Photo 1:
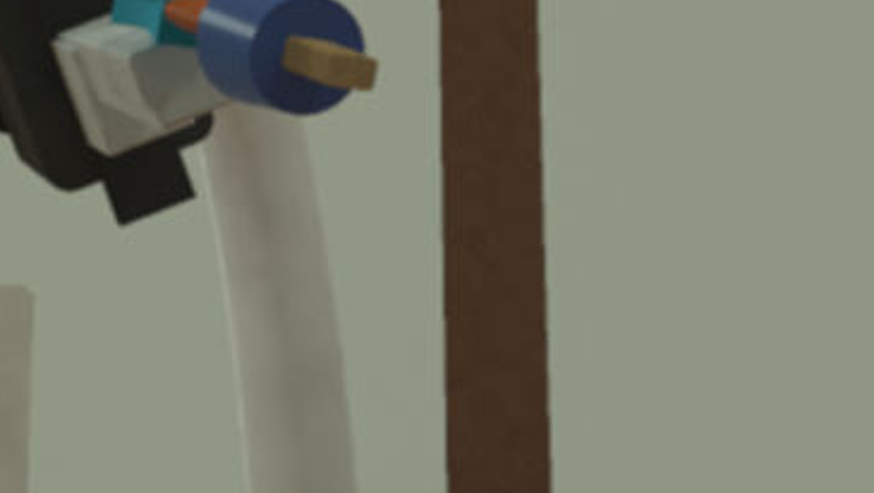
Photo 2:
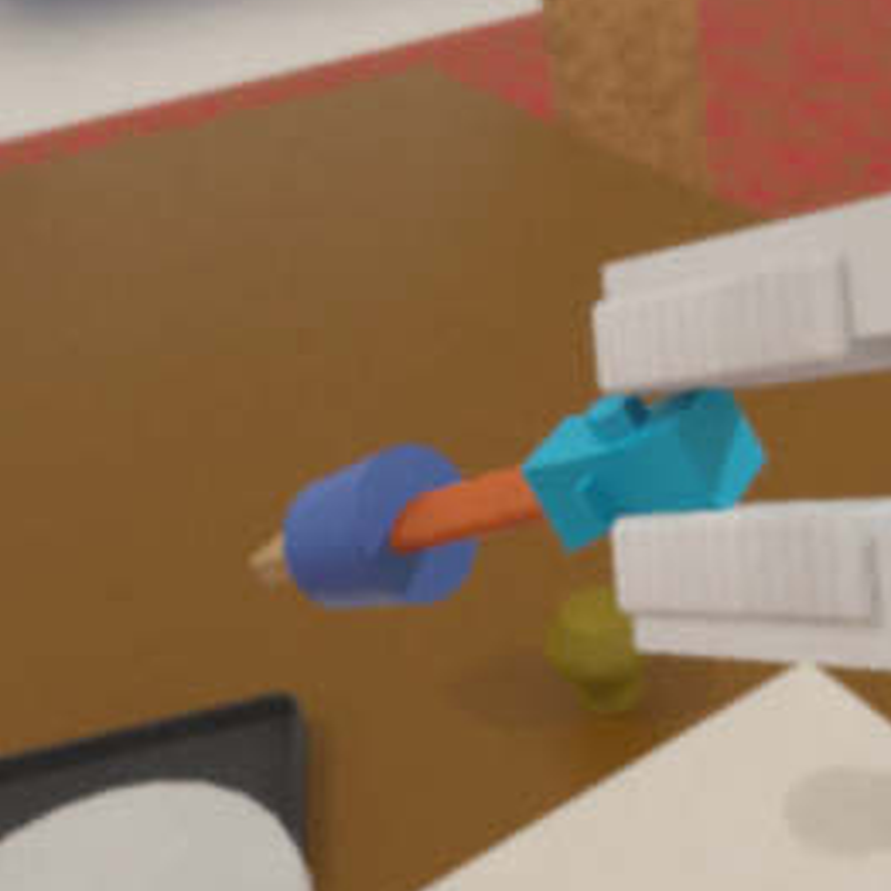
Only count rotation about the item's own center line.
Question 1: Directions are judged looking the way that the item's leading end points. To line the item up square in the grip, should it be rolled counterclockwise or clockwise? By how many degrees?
clockwise, 29.5°
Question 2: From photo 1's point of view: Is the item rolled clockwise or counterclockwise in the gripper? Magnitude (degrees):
clockwise, 29.5°
